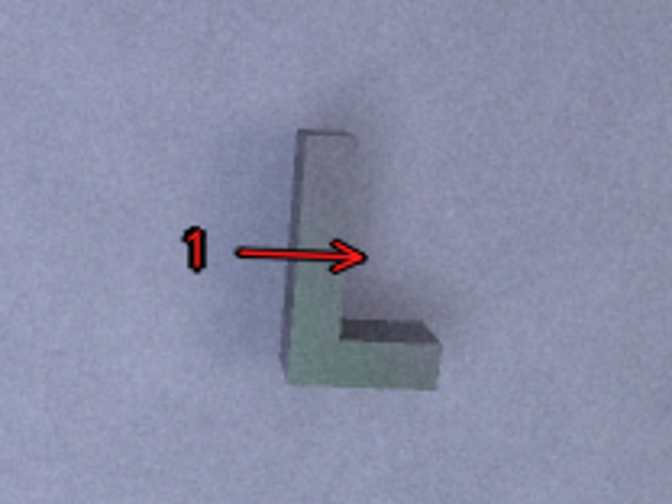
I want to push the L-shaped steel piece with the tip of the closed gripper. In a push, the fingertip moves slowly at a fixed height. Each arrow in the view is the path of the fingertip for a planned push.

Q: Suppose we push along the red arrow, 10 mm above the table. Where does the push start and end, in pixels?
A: From (240, 252) to (360, 257)

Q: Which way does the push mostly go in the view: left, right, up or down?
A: right

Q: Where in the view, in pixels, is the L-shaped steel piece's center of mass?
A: (335, 287)

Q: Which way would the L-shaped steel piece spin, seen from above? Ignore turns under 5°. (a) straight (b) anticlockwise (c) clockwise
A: c
